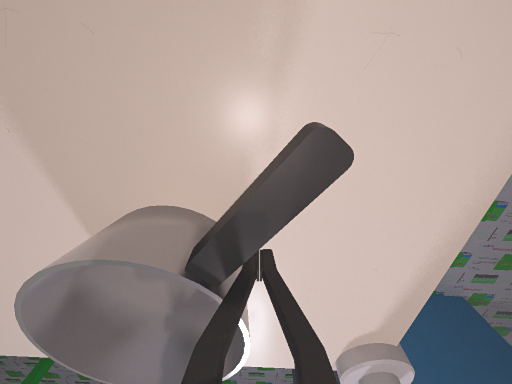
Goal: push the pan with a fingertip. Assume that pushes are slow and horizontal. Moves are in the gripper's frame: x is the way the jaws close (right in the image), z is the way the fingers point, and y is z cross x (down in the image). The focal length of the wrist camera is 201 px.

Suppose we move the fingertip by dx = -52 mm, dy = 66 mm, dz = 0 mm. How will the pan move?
It slides, and turns clockwise by about 30° (seen from above).

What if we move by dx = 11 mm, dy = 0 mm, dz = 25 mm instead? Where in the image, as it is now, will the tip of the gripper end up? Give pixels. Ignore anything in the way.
[272, 232]

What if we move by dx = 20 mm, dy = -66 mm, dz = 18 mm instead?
[291, 154]

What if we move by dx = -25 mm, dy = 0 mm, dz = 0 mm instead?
[223, 254]

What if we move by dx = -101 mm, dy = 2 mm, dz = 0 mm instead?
[116, 256]

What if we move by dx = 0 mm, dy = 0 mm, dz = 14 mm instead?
[259, 240]

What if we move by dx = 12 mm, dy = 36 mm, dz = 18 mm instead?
[273, 271]
